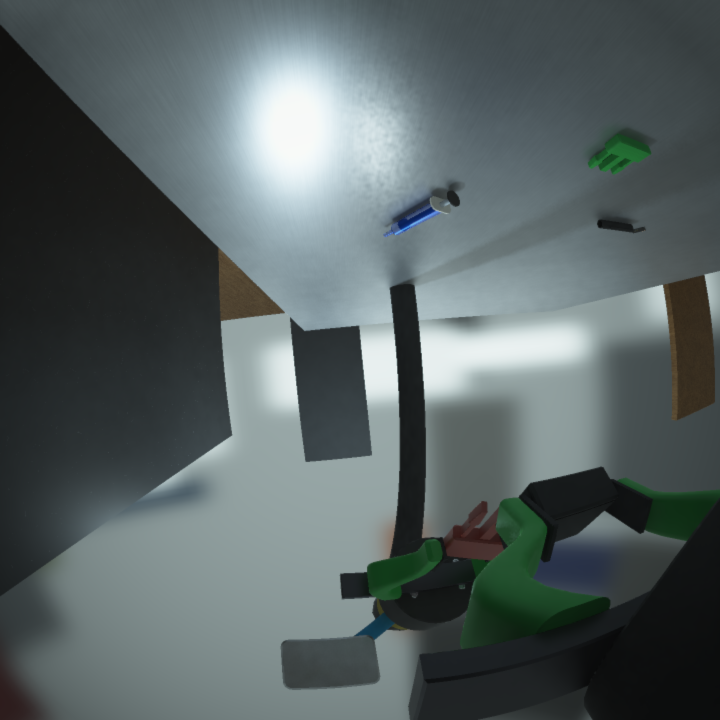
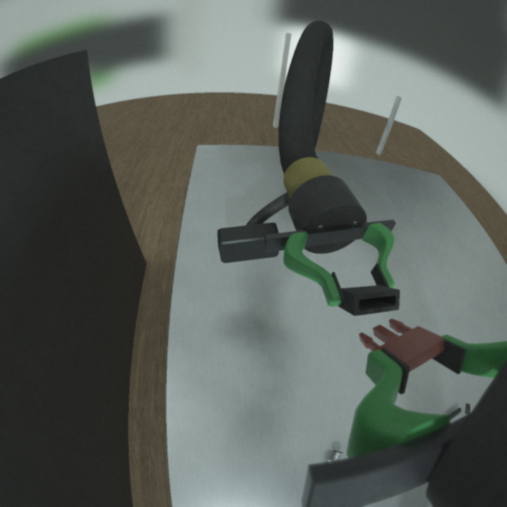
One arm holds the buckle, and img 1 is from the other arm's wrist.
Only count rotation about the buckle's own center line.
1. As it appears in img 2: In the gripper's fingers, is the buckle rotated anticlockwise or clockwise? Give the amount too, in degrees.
16.8° anticlockwise

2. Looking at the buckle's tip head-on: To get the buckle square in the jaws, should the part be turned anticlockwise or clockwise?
anticlockwise

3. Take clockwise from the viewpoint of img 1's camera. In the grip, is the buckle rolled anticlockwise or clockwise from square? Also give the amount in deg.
16.8° clockwise

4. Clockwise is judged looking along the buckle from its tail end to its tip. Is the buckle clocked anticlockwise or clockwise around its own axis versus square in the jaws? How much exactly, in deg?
16.8° anticlockwise
